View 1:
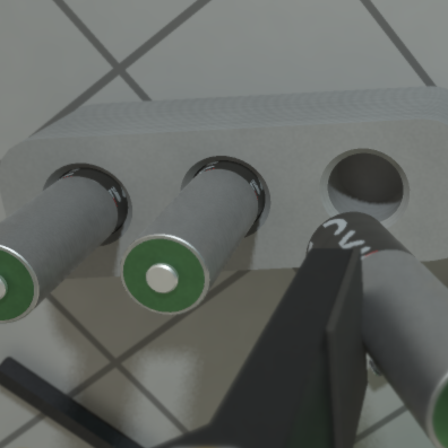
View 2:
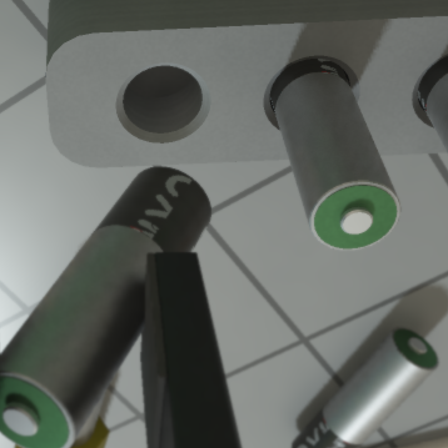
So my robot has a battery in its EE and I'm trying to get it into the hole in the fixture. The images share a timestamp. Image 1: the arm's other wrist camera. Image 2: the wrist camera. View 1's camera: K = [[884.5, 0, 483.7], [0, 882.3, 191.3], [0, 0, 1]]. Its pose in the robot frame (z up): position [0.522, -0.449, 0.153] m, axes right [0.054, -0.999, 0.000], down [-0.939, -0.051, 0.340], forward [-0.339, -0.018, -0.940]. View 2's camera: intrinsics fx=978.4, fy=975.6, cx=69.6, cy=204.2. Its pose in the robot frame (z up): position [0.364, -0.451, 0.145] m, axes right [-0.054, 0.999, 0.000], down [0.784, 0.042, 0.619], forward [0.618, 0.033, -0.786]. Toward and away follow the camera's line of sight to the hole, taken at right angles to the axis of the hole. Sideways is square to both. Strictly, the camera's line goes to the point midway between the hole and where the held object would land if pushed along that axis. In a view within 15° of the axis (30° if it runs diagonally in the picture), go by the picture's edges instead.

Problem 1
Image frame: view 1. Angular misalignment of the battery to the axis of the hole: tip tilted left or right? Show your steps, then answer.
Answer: Tip at (347, 251)
30 mm back along its center line: (417, 332)
If it were straight, that would be at (314, 342)
The difference has a component of 93.7 px right
At about 7.42 px/mm, that's 93.7 / 7.42 = 12.6 mm
Its back end leans asin(12.6 / 30) = 25° that way, so its tip points left
Final answer: Left

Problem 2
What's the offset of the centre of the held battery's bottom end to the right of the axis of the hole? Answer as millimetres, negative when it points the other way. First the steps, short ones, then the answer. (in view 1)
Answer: Tip at (347, 251), hole at (364, 191)
Gap along the axis ≈ 29.7 mm
Pushed straight in, it lands at (369, 190)
Its miss has a component of 4.2 px right
Scale that way ≈ 5.12 px/mm
Offset = 4.2 / 5.12 = 0.8 mm
Final answer: 0.8
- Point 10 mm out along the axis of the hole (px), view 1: (357, 209)
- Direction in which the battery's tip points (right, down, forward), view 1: [-0.45, -0.31, 0.84]
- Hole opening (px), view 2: (163, 104)
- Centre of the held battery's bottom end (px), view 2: (171, 202)
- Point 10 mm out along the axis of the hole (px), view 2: (167, 134)
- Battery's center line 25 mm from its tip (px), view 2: (106, 295)
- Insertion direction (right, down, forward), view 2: [0.00, -0.62, 0.79]
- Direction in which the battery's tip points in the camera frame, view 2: [0.45, -0.55, 0.71]
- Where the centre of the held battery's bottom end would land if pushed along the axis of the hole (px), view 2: (158, 104)
